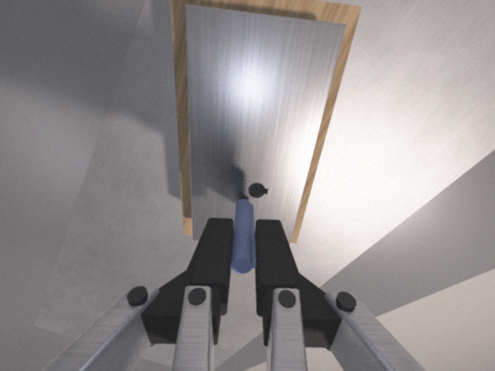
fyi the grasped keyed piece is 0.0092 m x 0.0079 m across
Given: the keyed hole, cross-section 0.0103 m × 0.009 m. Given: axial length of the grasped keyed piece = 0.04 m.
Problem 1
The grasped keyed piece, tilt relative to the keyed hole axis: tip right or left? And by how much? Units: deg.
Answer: left, 0.5°
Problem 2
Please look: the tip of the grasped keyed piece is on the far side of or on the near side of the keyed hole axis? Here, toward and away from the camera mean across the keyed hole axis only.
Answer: far side
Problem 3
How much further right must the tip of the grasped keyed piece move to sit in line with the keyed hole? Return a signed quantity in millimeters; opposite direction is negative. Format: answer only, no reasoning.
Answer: 7.3
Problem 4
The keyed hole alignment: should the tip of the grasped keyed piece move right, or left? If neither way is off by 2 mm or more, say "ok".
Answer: right
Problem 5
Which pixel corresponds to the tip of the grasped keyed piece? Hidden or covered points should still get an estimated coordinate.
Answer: (243, 205)
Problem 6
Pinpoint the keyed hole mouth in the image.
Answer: (256, 190)
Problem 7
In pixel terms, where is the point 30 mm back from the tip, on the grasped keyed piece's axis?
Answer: (242, 246)
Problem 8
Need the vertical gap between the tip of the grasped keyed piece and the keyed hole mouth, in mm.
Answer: 4.4 mm
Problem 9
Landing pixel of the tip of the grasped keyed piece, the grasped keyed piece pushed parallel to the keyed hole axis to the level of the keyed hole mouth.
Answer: (243, 201)
